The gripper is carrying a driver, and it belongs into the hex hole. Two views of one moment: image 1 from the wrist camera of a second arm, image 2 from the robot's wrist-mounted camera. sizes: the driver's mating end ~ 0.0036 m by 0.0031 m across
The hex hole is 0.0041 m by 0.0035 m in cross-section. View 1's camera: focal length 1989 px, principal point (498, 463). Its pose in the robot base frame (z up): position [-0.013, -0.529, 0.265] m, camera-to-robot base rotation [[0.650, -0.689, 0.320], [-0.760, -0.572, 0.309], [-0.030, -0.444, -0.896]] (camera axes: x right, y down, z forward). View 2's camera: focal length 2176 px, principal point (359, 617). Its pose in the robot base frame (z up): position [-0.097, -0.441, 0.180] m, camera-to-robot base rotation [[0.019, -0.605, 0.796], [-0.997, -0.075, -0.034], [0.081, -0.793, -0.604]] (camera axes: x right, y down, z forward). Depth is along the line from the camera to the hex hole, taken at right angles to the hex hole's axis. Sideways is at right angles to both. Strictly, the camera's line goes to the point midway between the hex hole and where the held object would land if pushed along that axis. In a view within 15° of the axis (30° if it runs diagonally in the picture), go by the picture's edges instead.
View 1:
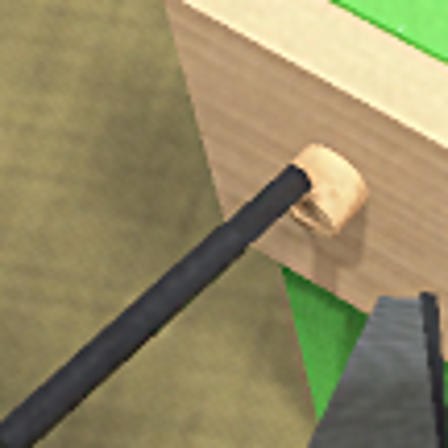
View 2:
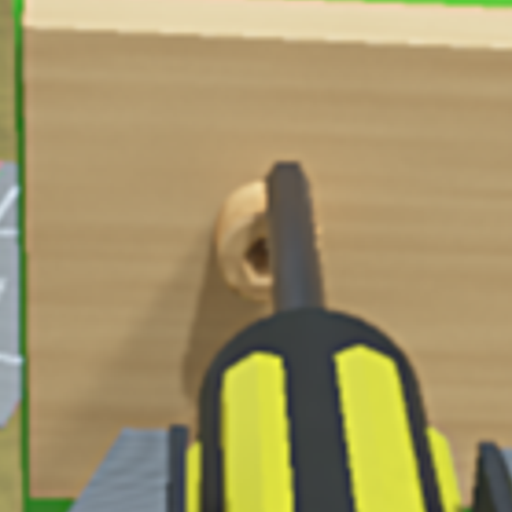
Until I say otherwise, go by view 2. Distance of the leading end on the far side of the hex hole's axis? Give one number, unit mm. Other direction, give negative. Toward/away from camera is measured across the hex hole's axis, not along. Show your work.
View 2: leading end at (286, 179), hex hole at (269, 259)
View 1: leading end at (300, 176), hex hole at (304, 210)
Let g be the gap along the axis, d the offset away from view 2's camera, and s the offset to the right in view 2
s ≈ 2.0 mm
In view 2 it looks -5.9 mm out along the axis: 0.47 g + 0.88 d - 0.01 s = -5.9
In view 1 it looks -2.3 mm out along the axis: 0.92 g + 0.31 d - 0.23 s = -2.3
Solving: g = 0.3 mm, d = -6.8 mm
Answer: -6.8

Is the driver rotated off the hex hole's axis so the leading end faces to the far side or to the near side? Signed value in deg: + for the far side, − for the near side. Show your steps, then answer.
If it were straight, the driver would be seen about 26° from end-on
It's seen about 18° from end-on
Its tail end leans 26 - 18 = 8° to the near side, so its leading end points to the far side
Answer: 8

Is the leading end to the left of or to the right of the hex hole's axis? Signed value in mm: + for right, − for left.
2.0
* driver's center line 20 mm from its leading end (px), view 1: (161, 303)
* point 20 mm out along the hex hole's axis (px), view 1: (179, 354)
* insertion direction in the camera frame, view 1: [0.57, -0.74, 0.35]
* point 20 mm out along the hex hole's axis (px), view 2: (283, 393)
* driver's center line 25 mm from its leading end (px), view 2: (298, 296)
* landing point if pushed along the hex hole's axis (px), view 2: (286, 177)
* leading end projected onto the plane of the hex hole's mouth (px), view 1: (302, 174)

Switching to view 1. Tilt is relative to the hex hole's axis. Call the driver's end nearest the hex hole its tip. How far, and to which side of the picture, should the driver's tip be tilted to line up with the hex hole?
5° to the left
